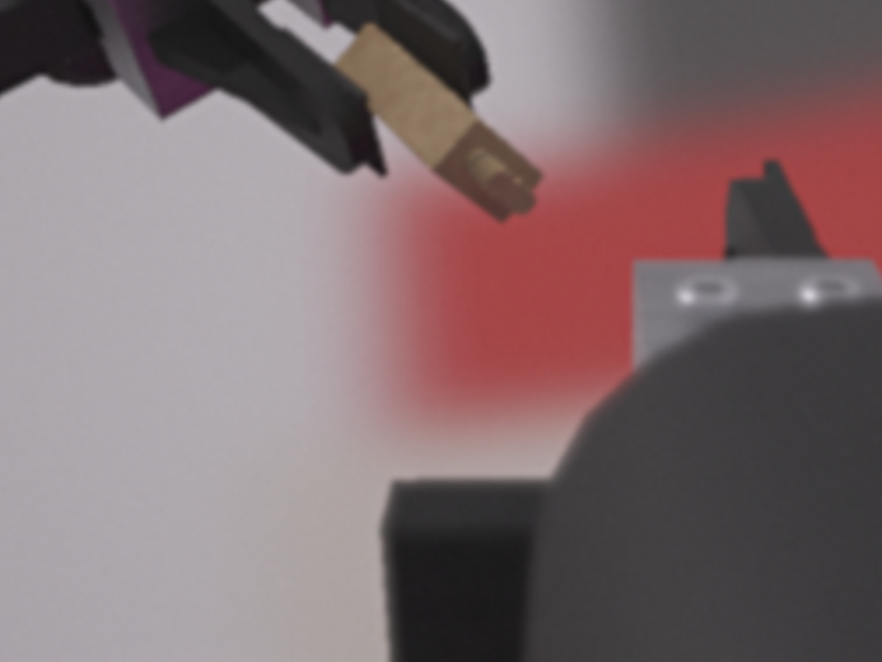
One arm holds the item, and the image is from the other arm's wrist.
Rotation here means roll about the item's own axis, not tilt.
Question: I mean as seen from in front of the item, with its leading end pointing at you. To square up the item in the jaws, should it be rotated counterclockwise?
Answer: No
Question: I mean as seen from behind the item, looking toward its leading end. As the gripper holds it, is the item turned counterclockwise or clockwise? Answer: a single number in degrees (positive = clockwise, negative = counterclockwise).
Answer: +27.8
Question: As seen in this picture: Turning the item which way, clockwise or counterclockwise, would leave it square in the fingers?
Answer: Clockwise
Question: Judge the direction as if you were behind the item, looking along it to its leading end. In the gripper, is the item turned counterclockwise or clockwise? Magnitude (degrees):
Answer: 27.8 deg clockwise
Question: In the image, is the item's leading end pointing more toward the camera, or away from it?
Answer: Toward
